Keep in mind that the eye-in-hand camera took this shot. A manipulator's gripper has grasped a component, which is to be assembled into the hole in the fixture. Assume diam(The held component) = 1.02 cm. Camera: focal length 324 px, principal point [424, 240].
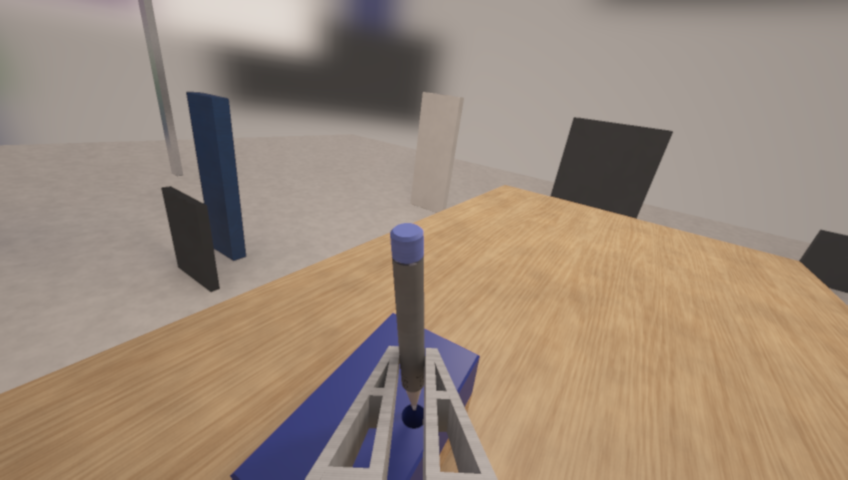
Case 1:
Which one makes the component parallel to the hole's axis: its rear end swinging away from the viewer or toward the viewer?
Away
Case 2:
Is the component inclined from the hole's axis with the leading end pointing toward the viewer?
No
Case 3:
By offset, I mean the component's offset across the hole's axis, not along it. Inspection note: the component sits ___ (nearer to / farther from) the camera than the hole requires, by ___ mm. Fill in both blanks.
Farther from, 2.4 mm
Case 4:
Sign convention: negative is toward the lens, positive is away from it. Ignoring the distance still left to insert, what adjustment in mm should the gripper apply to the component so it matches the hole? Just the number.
-2.4
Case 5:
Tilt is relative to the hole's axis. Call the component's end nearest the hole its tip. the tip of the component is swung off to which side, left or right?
right
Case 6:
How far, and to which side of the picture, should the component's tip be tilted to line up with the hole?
3° to the left
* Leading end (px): [414, 409]
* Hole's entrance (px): [414, 415]
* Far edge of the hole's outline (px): [414, 403]
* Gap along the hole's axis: 1.6 mm
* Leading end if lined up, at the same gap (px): [414, 413]
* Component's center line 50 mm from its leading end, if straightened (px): [418, 333]
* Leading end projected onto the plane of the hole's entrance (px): [414, 410]
